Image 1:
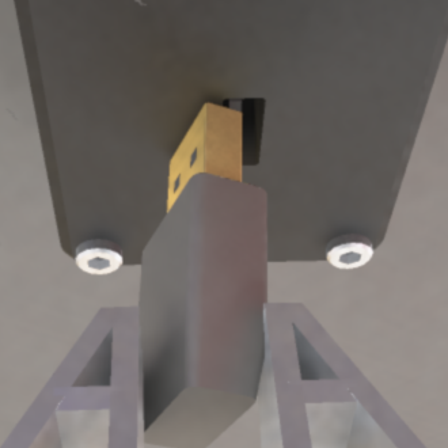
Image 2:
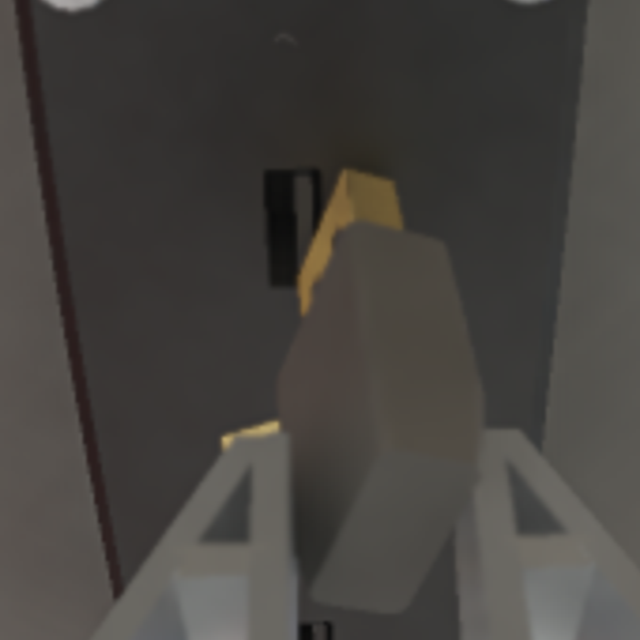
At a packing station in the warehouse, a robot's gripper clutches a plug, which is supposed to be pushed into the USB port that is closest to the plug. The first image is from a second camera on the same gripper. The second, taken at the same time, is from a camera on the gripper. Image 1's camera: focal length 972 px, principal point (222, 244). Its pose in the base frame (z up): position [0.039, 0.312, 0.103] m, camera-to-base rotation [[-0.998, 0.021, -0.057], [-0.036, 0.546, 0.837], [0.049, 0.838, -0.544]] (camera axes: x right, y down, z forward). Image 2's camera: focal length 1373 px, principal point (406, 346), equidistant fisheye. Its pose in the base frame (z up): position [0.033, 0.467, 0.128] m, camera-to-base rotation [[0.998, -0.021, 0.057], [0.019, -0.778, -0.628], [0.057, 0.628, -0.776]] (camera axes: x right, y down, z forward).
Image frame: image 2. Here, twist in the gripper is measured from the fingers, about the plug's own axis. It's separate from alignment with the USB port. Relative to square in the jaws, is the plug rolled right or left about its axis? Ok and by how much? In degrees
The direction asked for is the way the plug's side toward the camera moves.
Right, 21°
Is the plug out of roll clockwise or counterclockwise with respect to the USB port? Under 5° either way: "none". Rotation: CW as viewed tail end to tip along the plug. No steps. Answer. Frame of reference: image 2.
Clockwise
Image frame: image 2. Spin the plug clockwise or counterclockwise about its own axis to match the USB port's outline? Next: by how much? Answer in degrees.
Counterclockwise, 21°
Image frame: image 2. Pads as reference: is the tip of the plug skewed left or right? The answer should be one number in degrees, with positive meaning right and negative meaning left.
-4
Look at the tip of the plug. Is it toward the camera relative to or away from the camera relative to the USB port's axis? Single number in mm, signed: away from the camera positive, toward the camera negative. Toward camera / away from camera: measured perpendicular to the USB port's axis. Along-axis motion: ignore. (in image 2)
-0.1
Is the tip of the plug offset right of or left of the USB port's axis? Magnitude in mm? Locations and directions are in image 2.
Right, 4.3 mm
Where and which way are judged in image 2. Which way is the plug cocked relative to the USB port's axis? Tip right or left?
Left
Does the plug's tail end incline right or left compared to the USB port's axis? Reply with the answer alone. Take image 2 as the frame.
Right
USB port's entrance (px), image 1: (241, 133)
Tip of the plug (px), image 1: (204, 137)
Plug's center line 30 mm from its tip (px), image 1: (196, 368)
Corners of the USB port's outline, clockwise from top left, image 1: (222, 98), (266, 97), (258, 165), (219, 166)
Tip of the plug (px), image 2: (344, 230)
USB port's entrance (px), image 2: (294, 230)
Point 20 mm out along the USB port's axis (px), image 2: (292, 381)
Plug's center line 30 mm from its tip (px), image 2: (383, 476)
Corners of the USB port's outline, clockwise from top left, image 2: (262, 169), (321, 167), (323, 287), (268, 288)
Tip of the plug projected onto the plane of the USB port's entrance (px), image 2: (344, 228)
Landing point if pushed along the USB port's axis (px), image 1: (204, 134)
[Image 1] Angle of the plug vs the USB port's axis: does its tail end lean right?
No
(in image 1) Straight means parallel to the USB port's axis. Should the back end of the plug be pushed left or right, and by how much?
Right, 4°
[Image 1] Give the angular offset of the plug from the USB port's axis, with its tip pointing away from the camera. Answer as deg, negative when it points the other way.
0
